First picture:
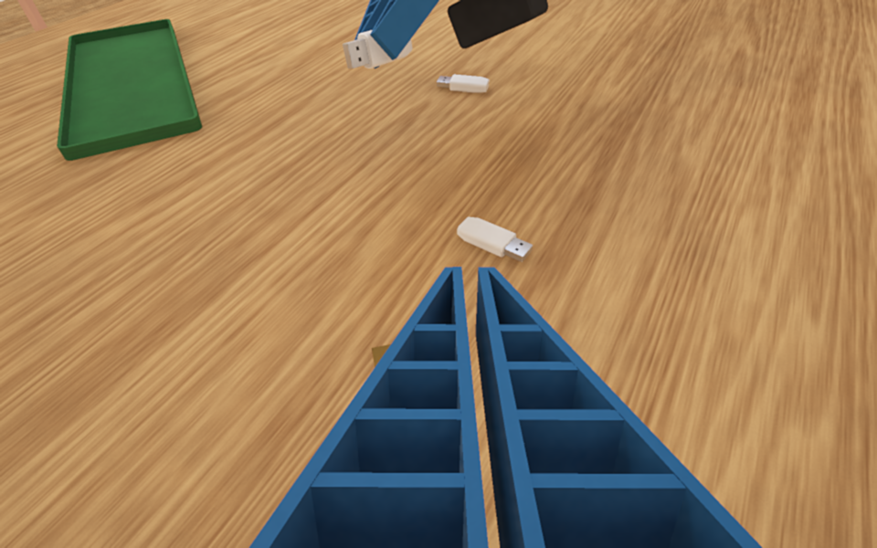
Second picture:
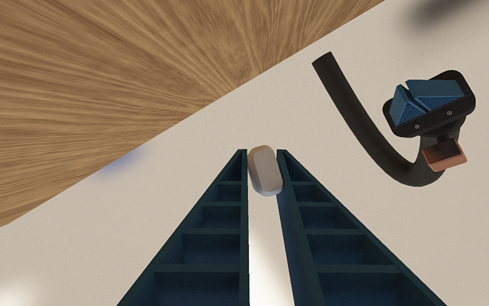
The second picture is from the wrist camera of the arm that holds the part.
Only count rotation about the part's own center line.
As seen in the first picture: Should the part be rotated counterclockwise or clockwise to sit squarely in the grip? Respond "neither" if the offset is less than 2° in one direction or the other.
counterclockwise
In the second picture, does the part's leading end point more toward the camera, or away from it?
away
